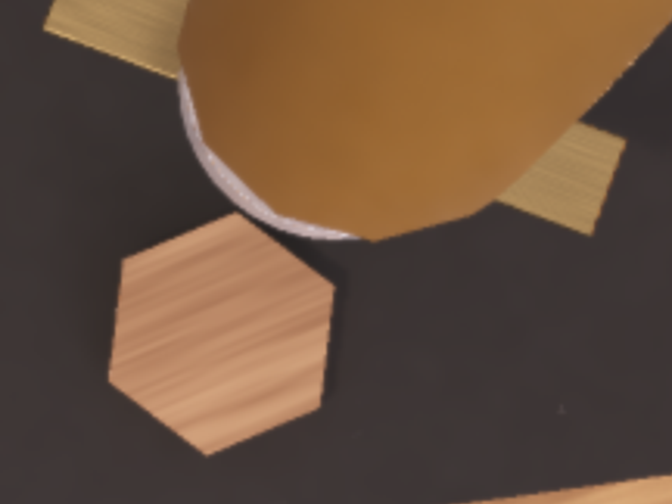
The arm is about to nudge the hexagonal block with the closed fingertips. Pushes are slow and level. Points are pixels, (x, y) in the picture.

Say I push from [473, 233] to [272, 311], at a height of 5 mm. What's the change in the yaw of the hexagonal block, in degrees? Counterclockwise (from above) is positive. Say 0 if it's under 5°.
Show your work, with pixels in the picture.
In the picture, it goes mostly left.
The center of mass is at [220, 333].
The push's line passes through the center of mass.
Pushing left, through the center of mass, slides it with almost no turn.
Answer: 0
